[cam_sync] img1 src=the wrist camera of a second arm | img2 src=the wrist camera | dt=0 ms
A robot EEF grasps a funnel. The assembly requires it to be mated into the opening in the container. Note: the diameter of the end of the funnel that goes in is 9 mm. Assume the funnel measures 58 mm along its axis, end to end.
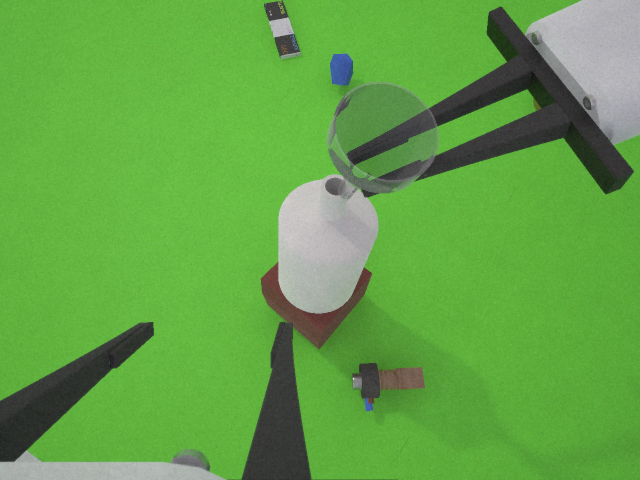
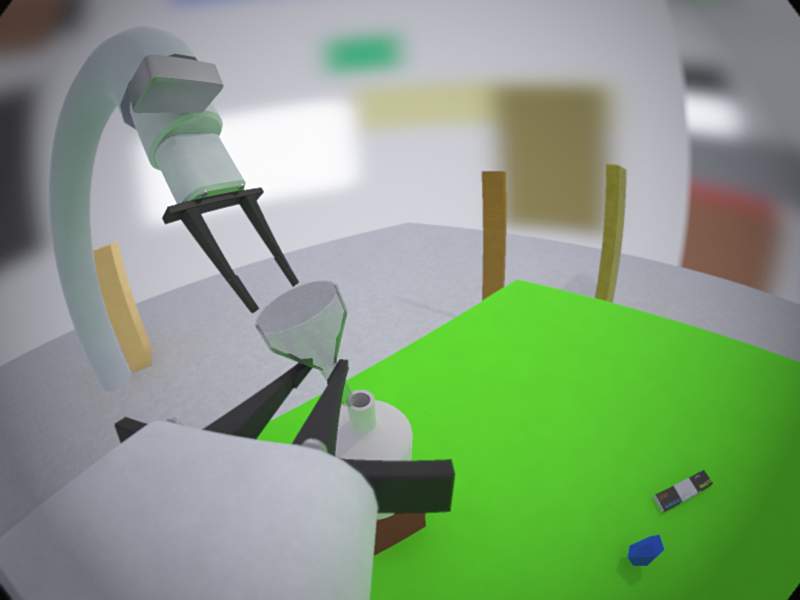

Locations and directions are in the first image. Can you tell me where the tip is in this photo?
(345, 192)

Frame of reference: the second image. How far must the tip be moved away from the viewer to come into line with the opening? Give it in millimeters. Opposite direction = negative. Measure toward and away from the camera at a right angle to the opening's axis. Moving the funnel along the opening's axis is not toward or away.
1.5

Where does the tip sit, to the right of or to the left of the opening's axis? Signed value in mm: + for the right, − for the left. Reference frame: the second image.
-5.8

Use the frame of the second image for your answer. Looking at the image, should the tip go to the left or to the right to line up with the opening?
right

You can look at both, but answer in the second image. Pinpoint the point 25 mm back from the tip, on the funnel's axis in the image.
(327, 365)

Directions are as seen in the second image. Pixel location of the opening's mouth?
(360, 399)

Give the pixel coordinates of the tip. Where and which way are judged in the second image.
(348, 401)

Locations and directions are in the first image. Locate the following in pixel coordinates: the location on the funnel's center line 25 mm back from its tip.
(360, 170)

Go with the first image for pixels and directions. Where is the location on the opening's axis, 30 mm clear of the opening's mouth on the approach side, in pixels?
(345, 142)

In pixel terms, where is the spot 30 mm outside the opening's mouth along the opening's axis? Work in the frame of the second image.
(354, 354)

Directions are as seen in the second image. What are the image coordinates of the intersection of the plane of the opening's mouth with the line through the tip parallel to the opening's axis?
(349, 403)

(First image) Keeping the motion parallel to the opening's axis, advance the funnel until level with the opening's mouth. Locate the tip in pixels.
(344, 194)

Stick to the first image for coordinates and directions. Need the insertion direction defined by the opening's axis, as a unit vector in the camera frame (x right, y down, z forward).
[-0.09, 0.48, 0.87]

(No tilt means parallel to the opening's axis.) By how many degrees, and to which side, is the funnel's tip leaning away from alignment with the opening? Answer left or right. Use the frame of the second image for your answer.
15 degrees, right

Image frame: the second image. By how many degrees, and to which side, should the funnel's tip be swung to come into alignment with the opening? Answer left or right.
15 degrees, left

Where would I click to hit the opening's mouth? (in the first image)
(335, 186)

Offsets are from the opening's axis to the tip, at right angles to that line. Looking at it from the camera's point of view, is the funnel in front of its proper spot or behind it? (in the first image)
front

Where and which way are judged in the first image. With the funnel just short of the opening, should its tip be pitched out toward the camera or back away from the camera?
Out toward the camera
